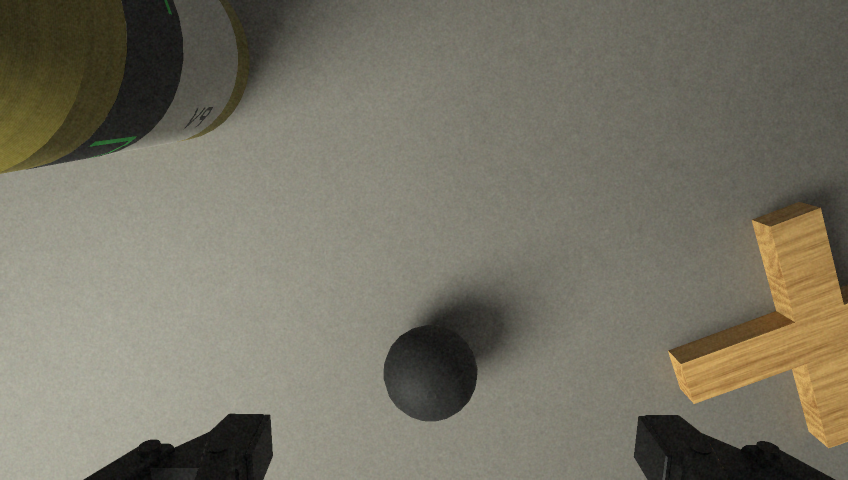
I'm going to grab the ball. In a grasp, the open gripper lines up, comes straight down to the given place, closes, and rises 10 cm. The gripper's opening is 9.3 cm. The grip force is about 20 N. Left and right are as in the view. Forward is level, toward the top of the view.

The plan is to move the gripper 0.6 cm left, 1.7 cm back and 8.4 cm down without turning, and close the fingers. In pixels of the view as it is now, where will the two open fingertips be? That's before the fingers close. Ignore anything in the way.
[312, 351] and [540, 353]

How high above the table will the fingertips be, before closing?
2.2 cm

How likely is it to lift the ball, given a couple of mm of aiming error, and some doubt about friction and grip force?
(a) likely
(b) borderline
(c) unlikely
a

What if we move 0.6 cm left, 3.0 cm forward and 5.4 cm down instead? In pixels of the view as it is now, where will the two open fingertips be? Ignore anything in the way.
[287, 261] and [564, 263]

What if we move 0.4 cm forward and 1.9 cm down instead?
[285, 385] and [610, 386]
